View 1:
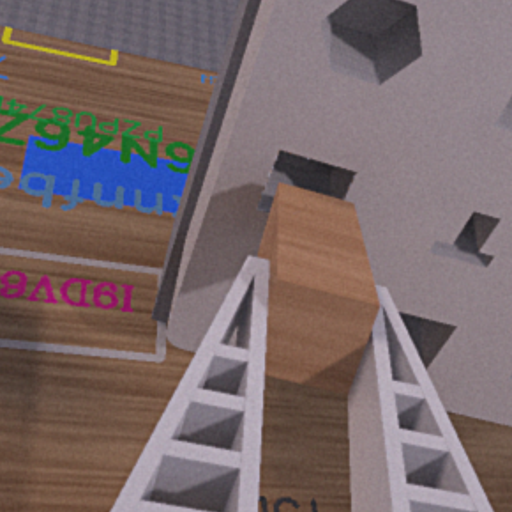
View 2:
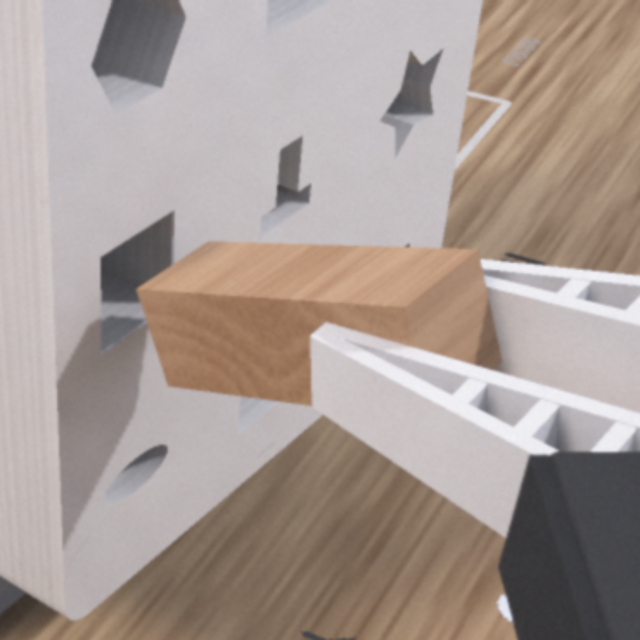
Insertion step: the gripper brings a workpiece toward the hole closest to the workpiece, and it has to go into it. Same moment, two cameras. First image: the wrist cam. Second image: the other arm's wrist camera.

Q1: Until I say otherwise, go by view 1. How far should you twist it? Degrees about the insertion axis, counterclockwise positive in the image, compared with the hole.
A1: -2

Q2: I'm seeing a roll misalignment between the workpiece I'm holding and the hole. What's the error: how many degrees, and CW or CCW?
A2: 2° CCW

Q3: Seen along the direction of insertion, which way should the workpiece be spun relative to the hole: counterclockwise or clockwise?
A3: It should be spun clockwise.

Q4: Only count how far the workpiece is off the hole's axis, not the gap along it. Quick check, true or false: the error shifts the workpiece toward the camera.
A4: False

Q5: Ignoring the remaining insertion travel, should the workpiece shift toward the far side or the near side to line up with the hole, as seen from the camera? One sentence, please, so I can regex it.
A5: It should shift toward the near side.

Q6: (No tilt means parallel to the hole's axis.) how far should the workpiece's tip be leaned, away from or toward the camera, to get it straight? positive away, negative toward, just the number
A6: -22°

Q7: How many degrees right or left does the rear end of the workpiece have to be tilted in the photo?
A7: 3° left.

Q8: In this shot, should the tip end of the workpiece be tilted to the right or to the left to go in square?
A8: It should be tilted to the right.

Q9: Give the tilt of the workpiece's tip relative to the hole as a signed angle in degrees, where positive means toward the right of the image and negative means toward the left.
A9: -3°
